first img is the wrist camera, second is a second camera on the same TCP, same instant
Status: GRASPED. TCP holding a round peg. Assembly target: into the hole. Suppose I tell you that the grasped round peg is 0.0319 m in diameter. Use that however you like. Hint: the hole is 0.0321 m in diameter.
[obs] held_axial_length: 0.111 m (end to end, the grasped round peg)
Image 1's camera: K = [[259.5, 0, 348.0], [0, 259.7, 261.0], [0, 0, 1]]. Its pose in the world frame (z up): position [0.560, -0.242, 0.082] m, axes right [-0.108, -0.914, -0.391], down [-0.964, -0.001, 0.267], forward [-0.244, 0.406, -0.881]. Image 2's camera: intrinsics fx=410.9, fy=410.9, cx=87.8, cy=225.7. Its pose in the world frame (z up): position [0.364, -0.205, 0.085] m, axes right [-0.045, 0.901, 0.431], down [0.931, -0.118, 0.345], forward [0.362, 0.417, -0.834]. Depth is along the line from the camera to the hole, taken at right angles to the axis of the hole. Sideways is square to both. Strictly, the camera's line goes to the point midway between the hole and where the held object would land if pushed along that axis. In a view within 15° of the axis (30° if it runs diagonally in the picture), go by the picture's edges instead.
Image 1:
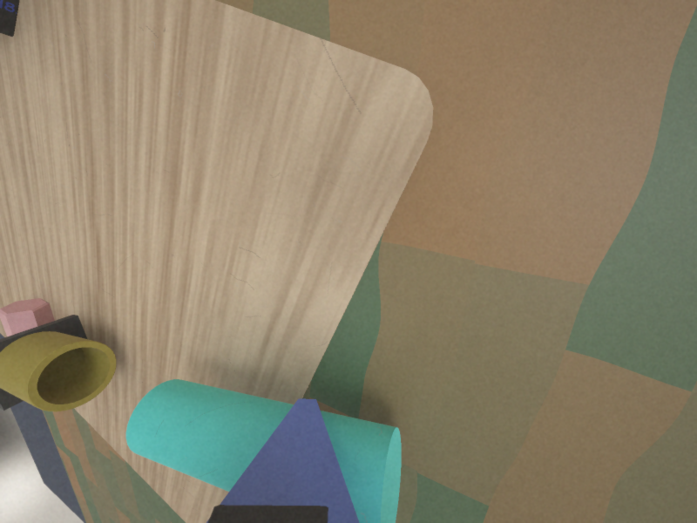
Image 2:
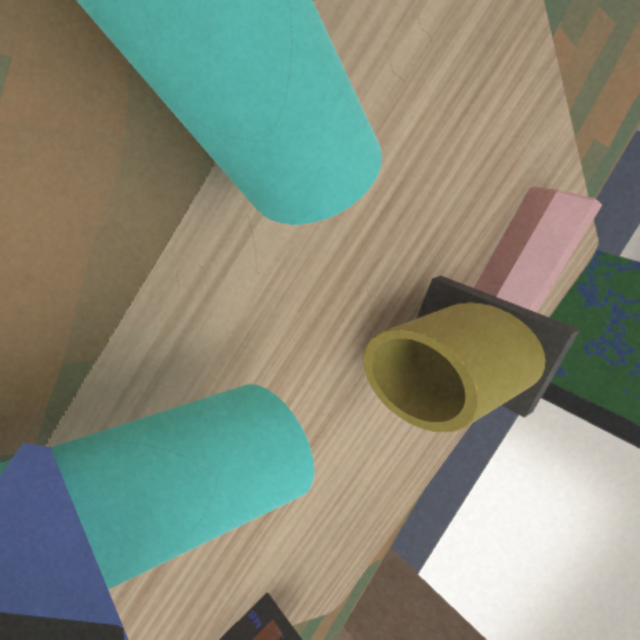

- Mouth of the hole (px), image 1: (76, 374)
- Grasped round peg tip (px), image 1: (164, 415)
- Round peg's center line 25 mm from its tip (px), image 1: (202, 426)
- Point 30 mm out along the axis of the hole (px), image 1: (103, 384)
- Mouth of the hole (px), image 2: (414, 379)
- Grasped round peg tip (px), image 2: (268, 438)
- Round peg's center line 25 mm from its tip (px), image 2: (201, 464)
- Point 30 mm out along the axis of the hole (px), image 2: (367, 401)
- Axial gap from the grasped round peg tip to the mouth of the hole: 82.1 mm
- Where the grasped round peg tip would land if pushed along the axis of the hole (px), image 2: (419, 367)
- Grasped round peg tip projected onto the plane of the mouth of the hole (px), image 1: (80, 382)

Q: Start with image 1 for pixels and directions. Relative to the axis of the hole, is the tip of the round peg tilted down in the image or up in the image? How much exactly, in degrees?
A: 2 degrees down

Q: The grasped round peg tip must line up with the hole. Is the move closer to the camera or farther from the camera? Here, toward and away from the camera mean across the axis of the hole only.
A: Closer

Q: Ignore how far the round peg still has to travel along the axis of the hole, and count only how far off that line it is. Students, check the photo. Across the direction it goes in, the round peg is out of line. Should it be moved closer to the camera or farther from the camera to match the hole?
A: Closer

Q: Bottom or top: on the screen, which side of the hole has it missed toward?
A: bottom

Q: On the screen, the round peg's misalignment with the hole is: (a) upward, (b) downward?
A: (b) downward

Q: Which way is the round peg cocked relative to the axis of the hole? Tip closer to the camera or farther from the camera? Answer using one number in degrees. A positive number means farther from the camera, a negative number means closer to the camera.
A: -1

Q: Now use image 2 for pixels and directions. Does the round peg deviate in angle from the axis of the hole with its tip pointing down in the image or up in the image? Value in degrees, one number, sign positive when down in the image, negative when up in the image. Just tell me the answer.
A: 2
